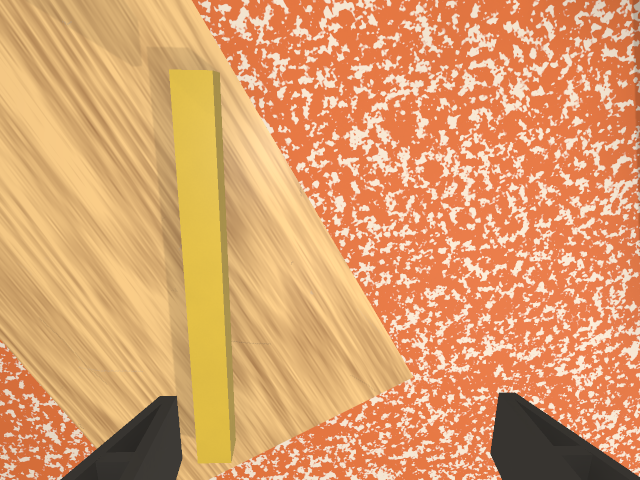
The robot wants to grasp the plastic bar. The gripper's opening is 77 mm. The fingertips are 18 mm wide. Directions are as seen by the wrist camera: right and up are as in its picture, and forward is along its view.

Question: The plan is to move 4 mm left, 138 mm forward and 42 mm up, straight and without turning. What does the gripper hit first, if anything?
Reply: Nothing
